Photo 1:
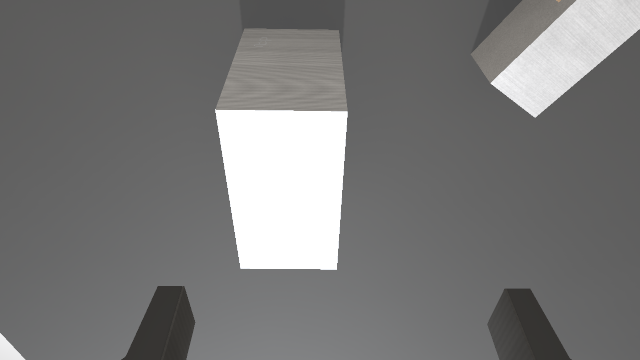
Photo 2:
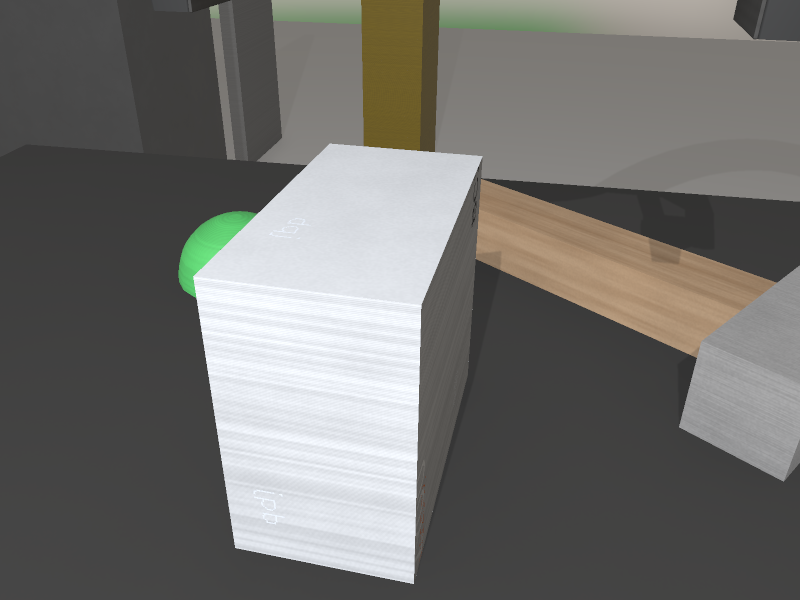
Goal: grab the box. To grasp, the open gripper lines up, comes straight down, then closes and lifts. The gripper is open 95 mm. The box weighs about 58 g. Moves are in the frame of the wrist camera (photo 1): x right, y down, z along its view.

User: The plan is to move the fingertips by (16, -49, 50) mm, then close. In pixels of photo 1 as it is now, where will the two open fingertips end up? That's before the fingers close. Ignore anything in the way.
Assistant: (262, 156) and (483, 158)

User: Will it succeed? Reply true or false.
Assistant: false

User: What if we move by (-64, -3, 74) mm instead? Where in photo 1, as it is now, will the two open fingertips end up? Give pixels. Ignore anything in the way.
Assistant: (104, 254) and (300, 255)
